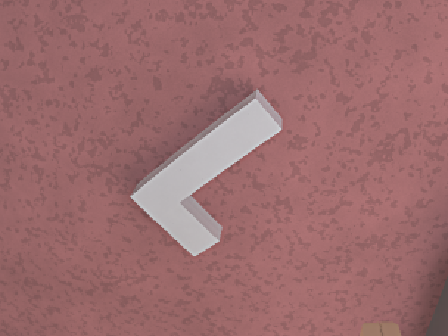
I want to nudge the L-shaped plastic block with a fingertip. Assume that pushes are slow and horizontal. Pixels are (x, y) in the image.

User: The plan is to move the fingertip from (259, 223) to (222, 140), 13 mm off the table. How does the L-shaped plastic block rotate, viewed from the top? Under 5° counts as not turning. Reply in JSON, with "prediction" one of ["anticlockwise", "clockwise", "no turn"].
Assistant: {"prediction": "anticlockwise"}
